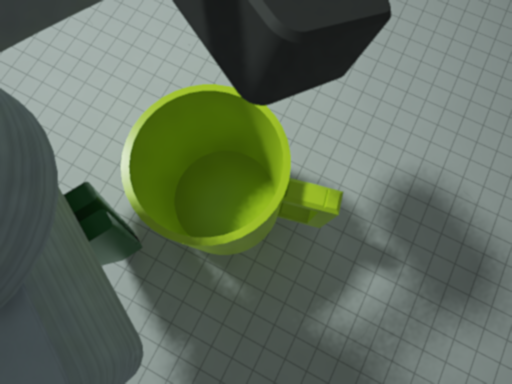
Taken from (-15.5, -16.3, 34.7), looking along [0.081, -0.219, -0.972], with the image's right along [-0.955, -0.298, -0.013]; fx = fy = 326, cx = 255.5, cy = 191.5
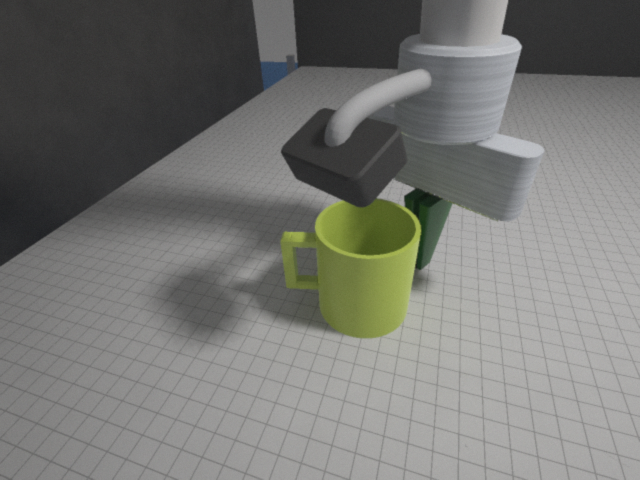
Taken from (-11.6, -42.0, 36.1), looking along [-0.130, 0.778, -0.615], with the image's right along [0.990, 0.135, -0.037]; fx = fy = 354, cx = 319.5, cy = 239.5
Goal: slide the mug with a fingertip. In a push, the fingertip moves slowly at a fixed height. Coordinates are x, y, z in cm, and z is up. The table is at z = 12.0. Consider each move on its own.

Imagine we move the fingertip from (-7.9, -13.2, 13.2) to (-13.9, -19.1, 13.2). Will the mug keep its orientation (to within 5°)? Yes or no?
No

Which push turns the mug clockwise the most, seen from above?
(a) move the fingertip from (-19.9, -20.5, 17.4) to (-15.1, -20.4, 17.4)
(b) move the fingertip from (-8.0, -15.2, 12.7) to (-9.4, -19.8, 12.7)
(b)

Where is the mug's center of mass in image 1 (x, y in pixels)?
(228, 189)

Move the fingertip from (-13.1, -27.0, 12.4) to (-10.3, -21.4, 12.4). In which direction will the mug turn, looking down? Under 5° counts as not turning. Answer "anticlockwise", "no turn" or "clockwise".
anticlockwise

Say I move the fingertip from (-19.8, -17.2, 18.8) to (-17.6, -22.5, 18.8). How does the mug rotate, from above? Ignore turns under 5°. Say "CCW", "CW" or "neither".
CCW

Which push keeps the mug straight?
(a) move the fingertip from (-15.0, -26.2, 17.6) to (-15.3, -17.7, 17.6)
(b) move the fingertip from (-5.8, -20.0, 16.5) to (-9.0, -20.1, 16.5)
(b)
